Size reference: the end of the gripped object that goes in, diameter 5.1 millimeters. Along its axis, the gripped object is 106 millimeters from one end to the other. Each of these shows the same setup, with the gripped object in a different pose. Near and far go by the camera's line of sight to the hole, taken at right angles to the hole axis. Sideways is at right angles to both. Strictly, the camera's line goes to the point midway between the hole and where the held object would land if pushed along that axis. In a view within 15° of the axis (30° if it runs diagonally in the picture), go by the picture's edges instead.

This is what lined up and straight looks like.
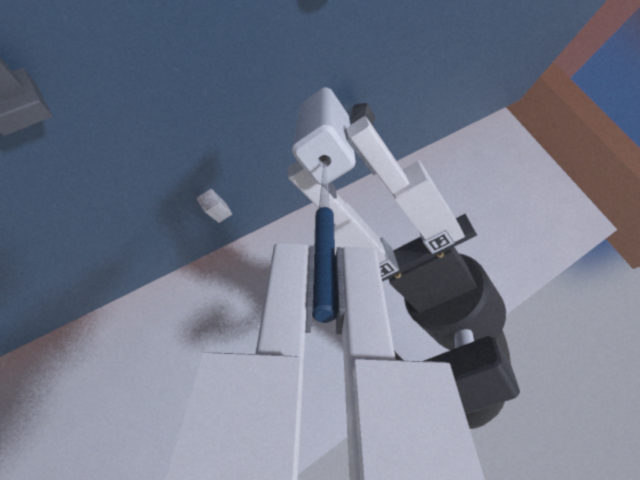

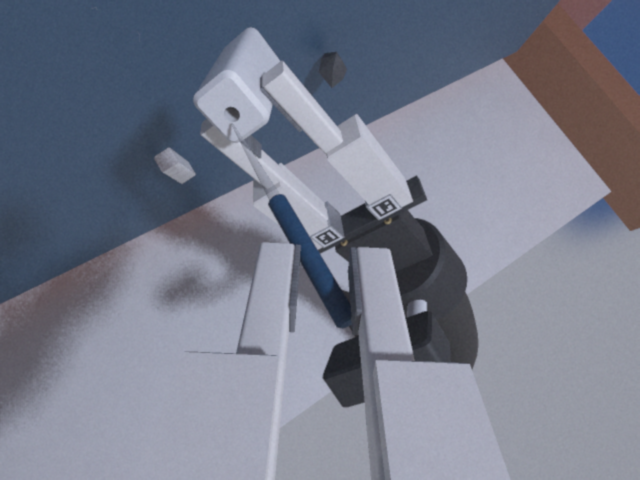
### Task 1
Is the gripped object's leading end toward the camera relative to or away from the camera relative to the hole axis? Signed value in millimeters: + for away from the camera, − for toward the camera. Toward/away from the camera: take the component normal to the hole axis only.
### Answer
3.5
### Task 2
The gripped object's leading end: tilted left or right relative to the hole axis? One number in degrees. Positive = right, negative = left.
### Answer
-32
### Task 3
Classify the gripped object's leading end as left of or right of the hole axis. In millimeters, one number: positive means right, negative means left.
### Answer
1.5
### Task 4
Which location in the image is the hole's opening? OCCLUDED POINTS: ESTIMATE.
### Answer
(231, 114)
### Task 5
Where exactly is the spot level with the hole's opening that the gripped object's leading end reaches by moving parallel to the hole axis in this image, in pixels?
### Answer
(232, 122)
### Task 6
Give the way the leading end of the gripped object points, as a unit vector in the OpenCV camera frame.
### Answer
[-0.46, -0.75, 0.48]
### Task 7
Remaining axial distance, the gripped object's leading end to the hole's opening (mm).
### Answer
1.2 mm

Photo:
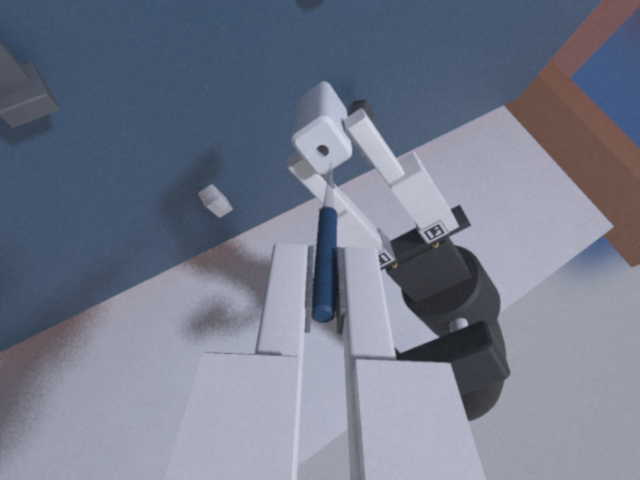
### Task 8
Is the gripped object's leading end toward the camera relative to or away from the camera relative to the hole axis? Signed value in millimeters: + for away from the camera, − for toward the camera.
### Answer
0.8
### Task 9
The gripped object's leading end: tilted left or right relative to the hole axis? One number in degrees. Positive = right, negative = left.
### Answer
2
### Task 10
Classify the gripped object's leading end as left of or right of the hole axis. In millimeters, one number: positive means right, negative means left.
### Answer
4.4
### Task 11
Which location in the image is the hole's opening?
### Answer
(322, 151)
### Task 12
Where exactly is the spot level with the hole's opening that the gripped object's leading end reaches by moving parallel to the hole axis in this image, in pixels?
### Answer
(330, 152)
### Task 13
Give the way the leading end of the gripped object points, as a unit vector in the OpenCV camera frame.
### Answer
[0.05, -0.60, 0.80]
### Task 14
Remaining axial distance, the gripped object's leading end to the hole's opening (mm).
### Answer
11.9 mm

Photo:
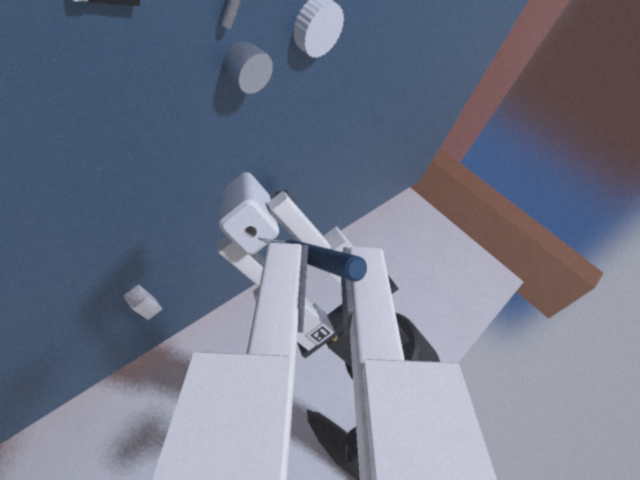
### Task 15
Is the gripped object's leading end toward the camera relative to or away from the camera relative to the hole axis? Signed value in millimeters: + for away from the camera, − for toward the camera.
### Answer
-0.9
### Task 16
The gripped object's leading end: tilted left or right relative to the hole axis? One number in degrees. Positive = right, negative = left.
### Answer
-14
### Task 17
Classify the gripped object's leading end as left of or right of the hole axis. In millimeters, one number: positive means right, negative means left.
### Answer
4.0
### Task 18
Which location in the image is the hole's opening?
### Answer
(250, 232)
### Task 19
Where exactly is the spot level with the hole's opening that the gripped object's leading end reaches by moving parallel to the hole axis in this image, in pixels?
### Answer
(257, 229)
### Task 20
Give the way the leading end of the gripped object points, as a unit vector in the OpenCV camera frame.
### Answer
[-0.41, -0.09, 0.91]
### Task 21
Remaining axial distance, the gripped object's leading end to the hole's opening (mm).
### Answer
12.9 mm

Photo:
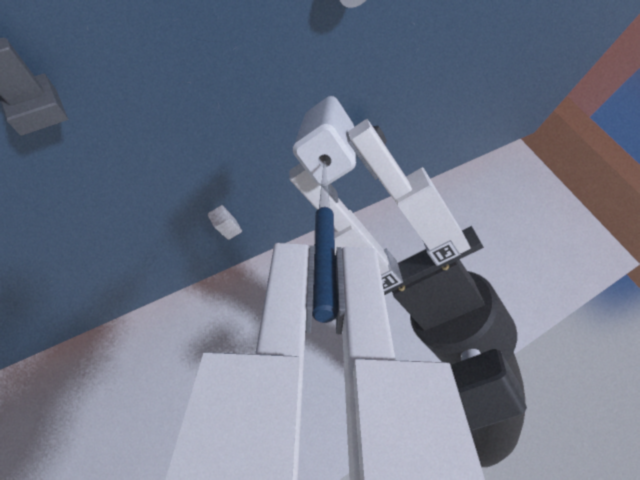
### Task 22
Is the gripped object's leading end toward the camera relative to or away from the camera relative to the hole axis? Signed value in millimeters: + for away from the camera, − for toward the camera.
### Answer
0.1
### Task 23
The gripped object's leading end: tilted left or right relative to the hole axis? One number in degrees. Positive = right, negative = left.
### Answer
-3
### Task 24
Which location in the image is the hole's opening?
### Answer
(324, 160)
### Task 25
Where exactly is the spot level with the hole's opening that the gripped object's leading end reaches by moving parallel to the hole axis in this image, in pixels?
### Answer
(324, 161)
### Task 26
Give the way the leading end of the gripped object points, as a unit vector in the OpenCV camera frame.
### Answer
[0.01, -0.59, 0.80]
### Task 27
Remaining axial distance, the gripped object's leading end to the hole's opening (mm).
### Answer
1.5 mm

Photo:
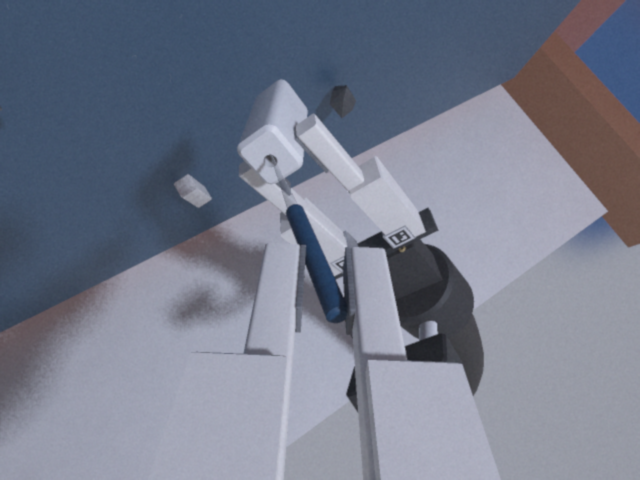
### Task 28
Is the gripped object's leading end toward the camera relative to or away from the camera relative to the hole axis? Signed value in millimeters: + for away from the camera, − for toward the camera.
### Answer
-3.9
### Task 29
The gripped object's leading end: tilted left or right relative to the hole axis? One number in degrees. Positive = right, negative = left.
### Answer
-17
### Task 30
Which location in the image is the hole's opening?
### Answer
(270, 161)
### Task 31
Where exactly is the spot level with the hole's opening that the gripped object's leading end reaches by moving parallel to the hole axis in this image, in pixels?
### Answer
(271, 154)
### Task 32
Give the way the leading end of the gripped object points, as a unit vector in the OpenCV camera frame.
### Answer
[-0.29, -0.62, 0.73]
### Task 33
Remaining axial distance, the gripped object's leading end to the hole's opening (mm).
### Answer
0.8 mm

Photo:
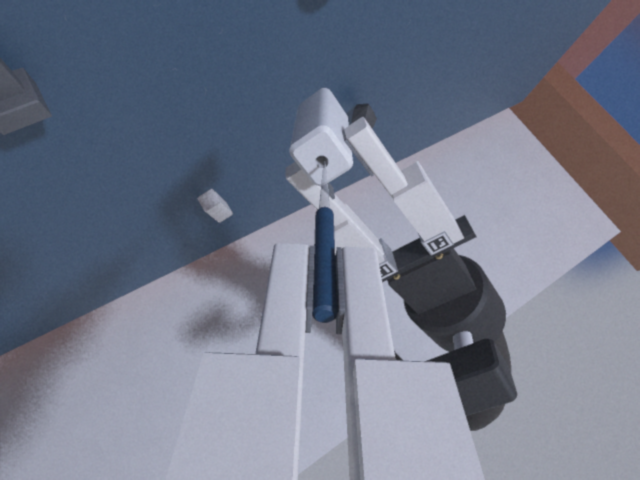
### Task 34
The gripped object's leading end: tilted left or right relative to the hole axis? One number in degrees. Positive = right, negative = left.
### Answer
-1
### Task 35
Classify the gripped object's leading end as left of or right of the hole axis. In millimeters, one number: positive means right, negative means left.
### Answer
1.4
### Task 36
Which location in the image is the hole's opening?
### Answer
(321, 161)
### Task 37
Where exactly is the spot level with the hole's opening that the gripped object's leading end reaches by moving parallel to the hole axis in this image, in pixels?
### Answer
(324, 161)
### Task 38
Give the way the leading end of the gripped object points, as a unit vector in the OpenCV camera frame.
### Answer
[0.01, -0.59, 0.80]
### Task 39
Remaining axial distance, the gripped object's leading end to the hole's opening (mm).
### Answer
0.2 mm

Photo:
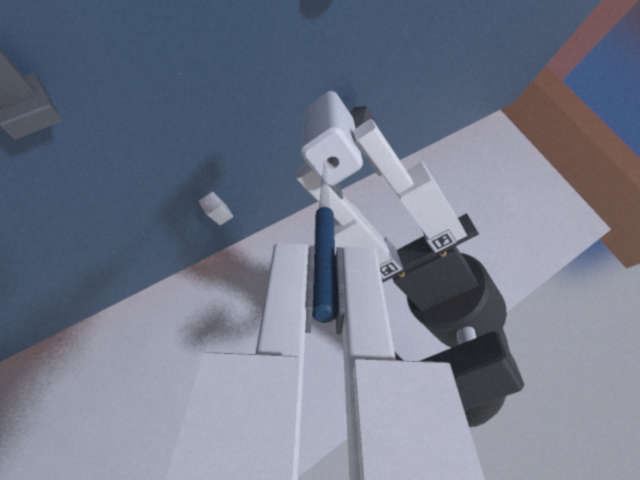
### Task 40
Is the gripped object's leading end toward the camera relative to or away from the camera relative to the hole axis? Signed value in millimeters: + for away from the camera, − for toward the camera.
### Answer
-3.3
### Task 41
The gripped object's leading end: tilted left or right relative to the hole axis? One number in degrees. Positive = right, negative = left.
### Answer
1
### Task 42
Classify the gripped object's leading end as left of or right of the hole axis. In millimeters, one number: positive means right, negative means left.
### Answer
-4.3
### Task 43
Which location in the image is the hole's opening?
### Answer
(332, 162)
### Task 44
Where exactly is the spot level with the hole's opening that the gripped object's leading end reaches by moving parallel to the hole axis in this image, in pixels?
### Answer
(324, 157)
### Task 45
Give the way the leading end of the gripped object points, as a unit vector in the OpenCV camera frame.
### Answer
[0.01, -0.59, 0.80]
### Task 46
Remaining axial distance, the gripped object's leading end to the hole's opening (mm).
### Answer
6.0 mm
